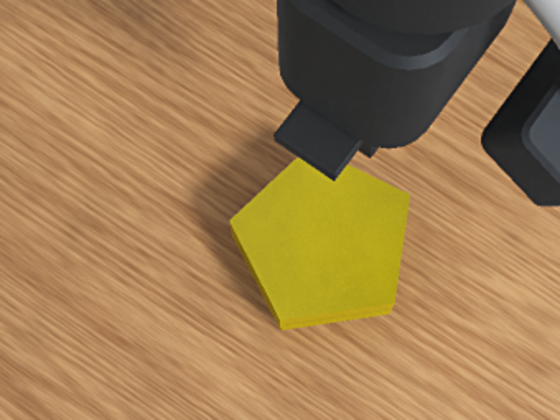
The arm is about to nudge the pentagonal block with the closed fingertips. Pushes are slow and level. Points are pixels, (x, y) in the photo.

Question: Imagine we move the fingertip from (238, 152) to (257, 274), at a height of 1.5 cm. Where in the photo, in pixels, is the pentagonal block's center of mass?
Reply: (324, 243)

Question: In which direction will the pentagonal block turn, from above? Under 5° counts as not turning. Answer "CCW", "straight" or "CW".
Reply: CCW
